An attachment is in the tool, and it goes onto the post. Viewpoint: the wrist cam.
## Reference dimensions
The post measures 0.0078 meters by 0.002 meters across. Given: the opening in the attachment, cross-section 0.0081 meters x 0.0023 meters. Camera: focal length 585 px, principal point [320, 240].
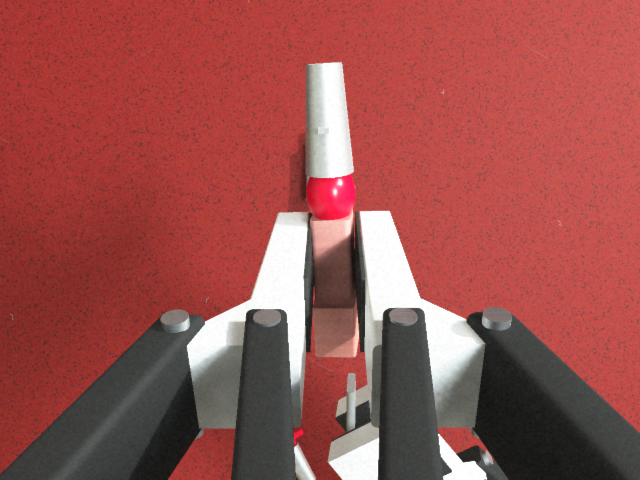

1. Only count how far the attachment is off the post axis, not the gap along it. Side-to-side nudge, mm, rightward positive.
3 mm

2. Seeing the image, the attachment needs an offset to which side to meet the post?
The right

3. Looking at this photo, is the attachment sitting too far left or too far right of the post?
It's sitting too far left.

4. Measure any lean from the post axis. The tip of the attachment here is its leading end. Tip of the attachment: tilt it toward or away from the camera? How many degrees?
Away, 9°

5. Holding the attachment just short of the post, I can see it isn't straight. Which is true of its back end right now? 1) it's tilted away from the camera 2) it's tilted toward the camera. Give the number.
1

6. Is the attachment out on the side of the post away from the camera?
Yes

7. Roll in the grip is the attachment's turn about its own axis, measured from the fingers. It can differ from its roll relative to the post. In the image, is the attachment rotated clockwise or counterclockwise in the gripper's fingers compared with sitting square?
clockwise

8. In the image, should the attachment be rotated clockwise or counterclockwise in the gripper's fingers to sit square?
counterclockwise

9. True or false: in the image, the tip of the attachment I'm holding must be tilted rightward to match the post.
False

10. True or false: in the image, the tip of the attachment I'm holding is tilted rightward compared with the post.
True
